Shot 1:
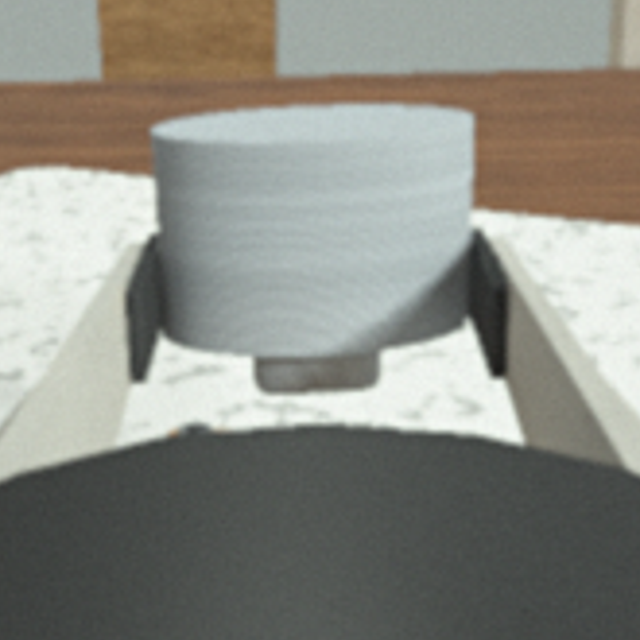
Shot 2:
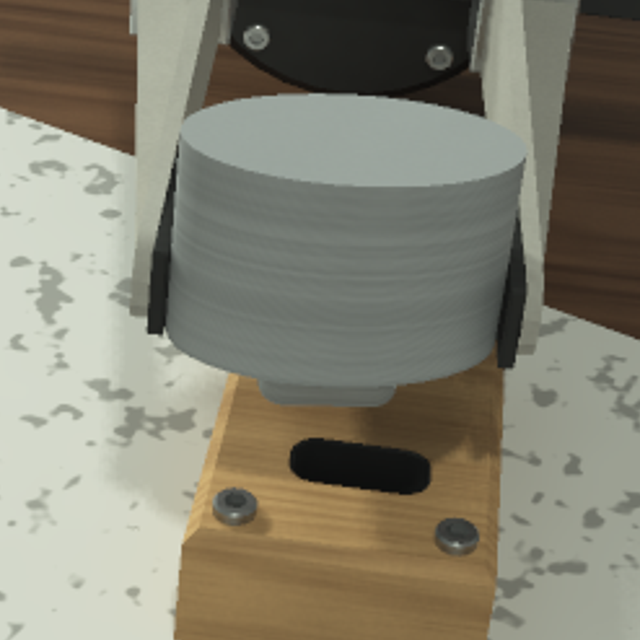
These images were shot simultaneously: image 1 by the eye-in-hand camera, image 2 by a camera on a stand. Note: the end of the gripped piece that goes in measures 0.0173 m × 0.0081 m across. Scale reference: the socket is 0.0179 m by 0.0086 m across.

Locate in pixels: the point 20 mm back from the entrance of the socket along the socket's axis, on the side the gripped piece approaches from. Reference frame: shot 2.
(378, 338)
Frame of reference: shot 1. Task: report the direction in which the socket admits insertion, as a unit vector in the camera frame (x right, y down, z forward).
[0.03, 0.94, 0.34]
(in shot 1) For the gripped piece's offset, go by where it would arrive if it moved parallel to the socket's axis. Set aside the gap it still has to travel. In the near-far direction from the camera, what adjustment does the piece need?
Move it nearer the camera.
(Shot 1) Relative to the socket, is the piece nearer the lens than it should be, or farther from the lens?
Farther
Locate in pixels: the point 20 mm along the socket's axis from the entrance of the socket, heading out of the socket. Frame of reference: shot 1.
(272, 343)
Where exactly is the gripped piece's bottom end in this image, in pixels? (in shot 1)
(316, 382)
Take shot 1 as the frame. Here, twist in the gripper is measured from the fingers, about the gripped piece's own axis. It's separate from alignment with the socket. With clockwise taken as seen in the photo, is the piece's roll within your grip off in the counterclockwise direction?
Yes
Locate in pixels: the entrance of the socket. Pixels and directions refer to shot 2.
(360, 465)
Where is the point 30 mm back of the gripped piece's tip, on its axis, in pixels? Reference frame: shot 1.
(313, 167)
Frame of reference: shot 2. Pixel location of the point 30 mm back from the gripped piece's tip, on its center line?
(351, 181)
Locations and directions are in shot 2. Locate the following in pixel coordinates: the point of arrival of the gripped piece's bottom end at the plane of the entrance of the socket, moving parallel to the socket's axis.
(315, 472)
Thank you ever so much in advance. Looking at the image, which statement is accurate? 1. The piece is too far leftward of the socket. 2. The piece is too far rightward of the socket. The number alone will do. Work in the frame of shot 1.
2
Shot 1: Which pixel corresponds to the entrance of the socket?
(276, 478)
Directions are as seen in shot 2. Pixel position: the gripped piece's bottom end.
(325, 387)
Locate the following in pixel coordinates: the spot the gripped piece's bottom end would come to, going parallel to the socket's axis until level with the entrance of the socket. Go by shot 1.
(317, 470)
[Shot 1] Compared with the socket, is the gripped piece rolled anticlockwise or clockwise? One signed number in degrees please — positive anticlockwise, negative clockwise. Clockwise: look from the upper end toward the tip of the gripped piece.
11
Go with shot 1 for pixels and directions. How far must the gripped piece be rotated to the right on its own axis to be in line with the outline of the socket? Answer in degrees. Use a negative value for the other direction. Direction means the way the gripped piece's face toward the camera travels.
-11
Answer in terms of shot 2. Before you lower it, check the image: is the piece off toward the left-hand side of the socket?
Yes
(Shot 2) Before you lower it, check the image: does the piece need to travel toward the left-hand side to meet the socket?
No
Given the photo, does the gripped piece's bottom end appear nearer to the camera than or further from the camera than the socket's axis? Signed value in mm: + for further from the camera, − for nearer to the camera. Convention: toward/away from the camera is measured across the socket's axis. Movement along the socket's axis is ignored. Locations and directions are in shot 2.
-2.4
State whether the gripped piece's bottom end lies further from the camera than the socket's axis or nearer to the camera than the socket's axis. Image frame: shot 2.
Nearer
